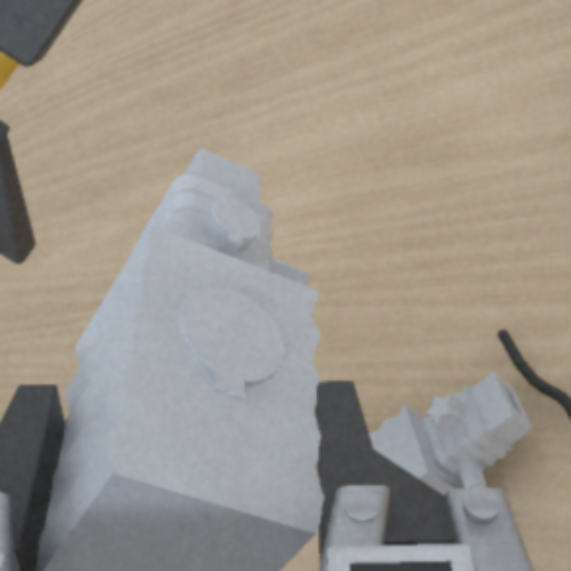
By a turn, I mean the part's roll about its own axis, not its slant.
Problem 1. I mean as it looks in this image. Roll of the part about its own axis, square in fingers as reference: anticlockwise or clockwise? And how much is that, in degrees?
clockwise, 29°
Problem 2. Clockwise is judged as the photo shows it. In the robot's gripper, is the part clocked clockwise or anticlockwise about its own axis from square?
clockwise
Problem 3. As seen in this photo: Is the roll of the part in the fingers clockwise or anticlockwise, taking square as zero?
clockwise
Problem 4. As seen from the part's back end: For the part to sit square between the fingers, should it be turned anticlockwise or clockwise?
anticlockwise
